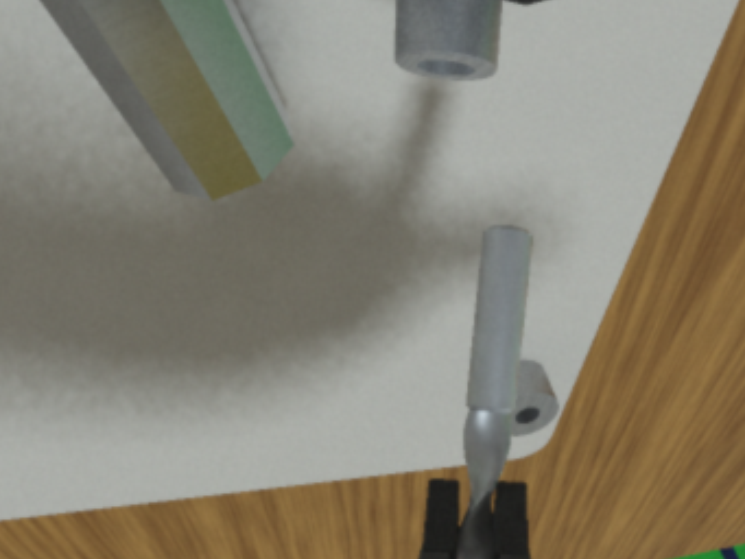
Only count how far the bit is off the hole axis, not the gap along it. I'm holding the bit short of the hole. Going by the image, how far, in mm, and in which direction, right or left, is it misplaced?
13.0 mm, right

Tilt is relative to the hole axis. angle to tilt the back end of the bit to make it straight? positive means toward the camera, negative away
-12°
